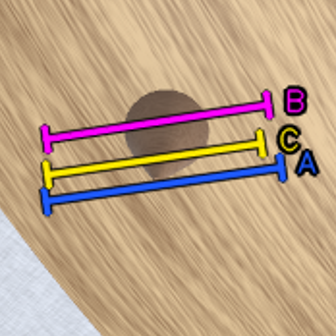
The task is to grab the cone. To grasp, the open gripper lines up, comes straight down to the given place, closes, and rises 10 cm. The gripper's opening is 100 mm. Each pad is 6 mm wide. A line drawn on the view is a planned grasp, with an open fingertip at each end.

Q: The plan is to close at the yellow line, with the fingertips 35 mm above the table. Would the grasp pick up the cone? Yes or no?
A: Yes
